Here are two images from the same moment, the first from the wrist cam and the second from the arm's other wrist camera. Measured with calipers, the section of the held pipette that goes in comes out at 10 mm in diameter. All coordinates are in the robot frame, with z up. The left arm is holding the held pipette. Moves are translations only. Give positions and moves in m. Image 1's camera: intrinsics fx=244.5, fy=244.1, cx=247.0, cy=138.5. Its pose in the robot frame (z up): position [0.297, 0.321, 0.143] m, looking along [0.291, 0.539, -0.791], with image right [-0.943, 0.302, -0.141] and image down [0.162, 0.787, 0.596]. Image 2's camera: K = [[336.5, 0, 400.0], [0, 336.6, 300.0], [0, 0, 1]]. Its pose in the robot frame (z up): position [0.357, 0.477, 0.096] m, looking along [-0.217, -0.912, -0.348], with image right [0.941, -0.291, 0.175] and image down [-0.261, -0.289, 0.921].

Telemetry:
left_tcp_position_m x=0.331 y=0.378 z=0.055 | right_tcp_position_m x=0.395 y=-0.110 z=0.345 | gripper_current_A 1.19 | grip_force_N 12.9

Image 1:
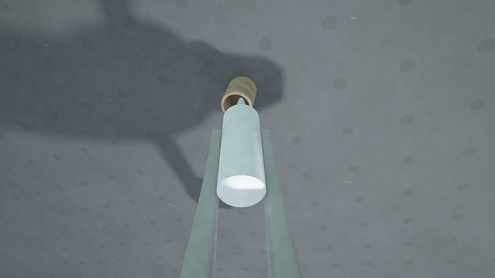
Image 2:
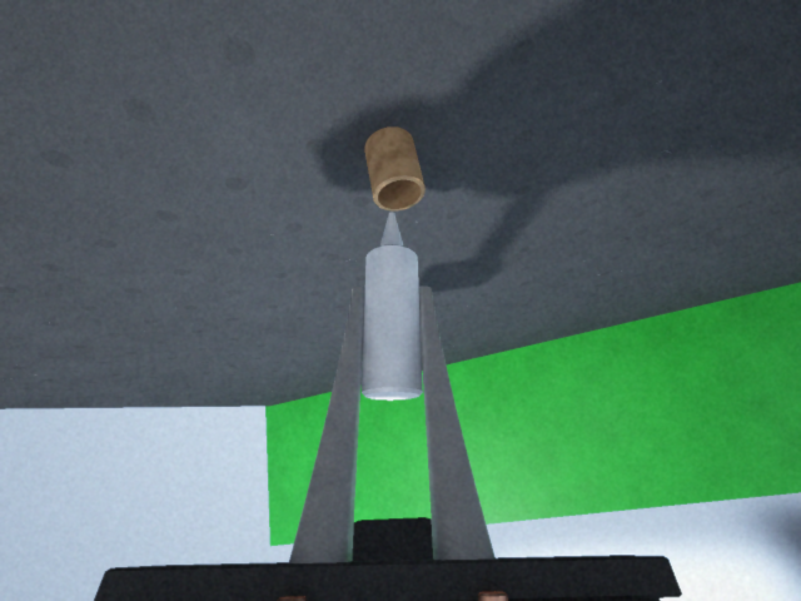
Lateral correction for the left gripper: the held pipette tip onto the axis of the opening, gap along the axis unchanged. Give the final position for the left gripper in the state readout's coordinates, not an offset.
x=0.336 y=0.383 z=0.055
